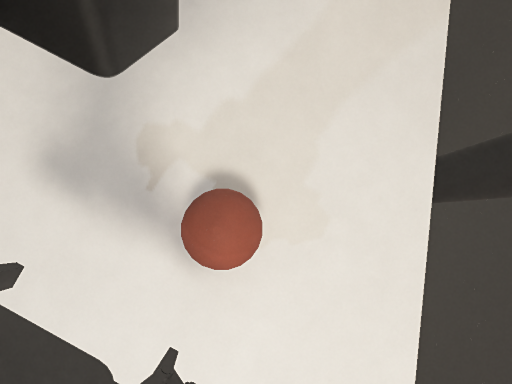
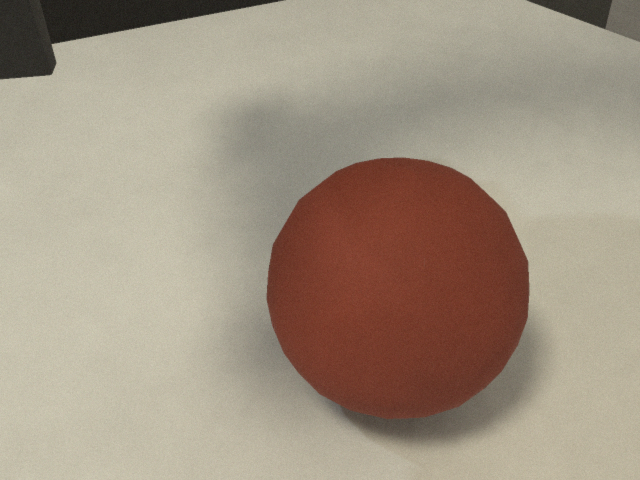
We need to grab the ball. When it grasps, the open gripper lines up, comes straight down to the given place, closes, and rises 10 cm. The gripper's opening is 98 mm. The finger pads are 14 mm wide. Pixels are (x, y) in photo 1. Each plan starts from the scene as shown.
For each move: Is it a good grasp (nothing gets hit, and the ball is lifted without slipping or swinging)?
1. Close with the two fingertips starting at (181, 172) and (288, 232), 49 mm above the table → No.
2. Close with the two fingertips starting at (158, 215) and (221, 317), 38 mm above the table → No.
